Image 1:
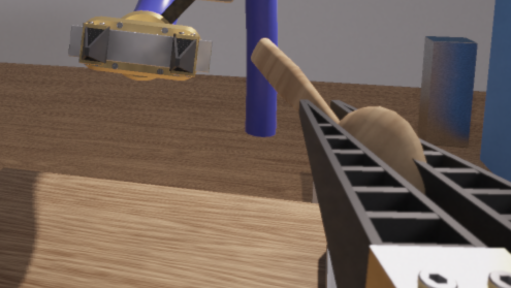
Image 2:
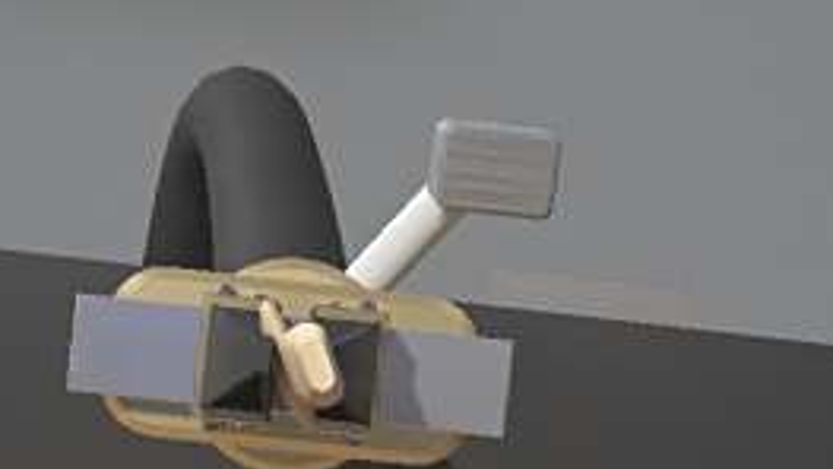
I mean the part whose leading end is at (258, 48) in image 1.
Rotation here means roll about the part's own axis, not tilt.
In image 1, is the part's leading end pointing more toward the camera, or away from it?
Away
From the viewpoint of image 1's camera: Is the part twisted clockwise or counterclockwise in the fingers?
Clockwise
